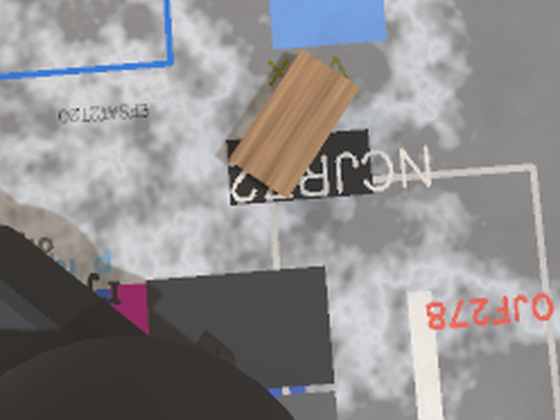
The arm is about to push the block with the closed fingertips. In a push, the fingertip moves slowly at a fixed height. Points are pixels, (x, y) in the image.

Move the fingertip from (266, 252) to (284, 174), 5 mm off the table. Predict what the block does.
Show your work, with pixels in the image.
In the image, it goes mostly up.
The center of mass is at (294, 124).
The push's line passes through the center of mass.
Pushing up, through the center of mass, slides it with almost no turn.
Answer: It slides along with almost no turn.
